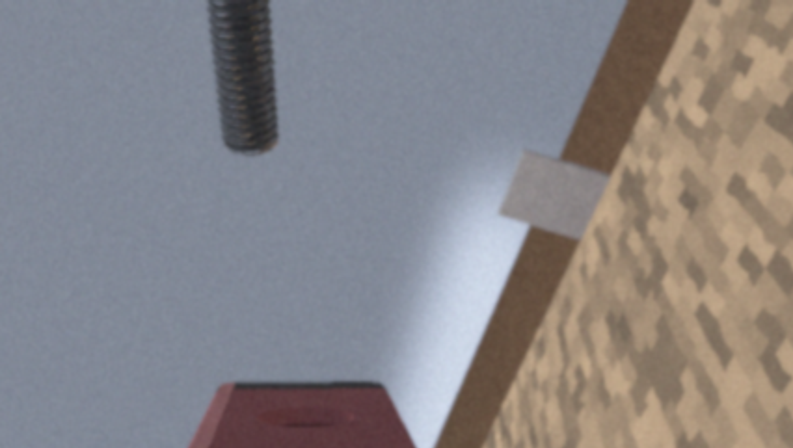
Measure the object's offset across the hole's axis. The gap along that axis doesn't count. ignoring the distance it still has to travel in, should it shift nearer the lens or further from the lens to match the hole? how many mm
nearer the lens, 3 mm

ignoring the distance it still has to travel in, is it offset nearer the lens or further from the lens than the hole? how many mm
further from the lens, 3 mm

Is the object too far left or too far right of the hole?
left

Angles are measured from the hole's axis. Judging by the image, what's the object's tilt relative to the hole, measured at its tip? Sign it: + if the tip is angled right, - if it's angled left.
2.9°

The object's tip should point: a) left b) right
a

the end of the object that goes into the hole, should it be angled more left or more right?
left

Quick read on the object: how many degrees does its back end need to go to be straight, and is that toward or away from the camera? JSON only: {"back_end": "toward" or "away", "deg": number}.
{"back_end": "away", "deg": 32.4}

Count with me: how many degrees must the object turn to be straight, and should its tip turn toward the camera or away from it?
32.4 degrees, toward the camera.
